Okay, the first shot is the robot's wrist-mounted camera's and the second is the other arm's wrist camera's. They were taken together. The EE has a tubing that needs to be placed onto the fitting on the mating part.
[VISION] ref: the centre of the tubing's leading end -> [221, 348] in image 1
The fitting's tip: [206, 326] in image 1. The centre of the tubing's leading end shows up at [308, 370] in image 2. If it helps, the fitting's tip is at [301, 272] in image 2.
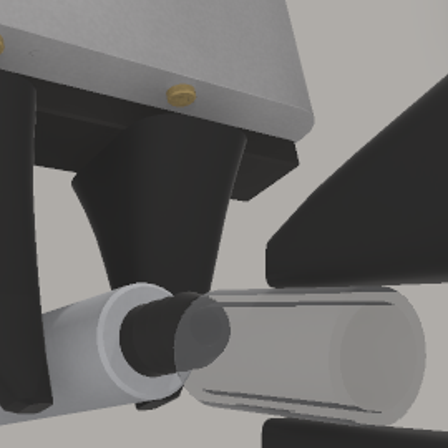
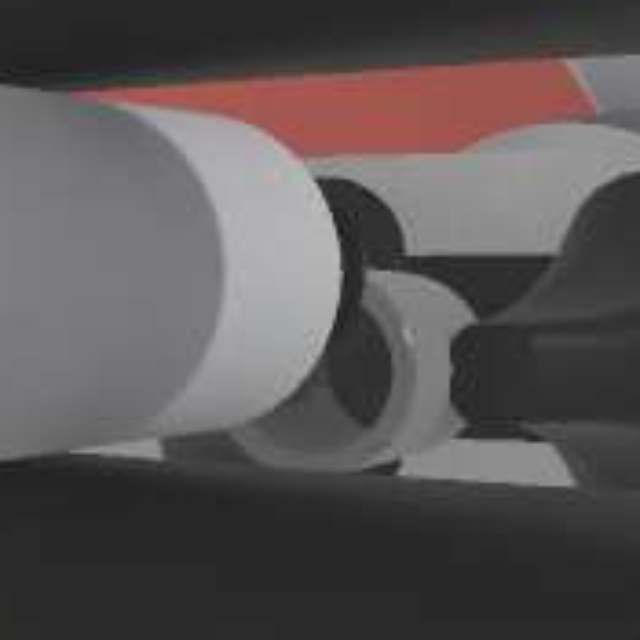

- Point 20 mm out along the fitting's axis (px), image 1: [313, 300]
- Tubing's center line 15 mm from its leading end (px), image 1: [309, 353]
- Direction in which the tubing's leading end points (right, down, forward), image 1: [-0.68, -0.01, 0.73]
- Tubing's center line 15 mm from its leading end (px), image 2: [364, 366]
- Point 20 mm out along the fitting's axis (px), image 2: [430, 272]
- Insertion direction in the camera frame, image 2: [-0.55, 0.00, -0.83]
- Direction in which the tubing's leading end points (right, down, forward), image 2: [-0.40, -0.02, -0.91]
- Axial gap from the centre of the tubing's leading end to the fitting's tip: 11 mm
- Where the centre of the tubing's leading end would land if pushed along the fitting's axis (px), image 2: [232, 377]
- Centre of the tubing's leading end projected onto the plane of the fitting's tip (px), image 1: [168, 359]
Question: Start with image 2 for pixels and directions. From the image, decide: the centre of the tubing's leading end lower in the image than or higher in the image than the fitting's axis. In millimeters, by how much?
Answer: Lower, 6 mm
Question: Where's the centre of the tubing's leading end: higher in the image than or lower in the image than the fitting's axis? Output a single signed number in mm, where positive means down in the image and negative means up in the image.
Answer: 6
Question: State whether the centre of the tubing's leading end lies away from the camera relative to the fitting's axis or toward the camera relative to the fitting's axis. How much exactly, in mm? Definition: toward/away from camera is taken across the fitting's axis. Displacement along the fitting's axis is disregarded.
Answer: Away, 5 mm
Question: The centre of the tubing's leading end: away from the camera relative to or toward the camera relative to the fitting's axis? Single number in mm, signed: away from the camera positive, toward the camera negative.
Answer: 5
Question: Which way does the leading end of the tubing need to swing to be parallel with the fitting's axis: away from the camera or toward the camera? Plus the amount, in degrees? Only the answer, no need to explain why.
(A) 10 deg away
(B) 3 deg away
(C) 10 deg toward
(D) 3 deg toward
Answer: A
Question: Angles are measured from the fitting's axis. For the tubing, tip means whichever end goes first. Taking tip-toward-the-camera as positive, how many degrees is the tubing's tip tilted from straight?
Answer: 10 degrees
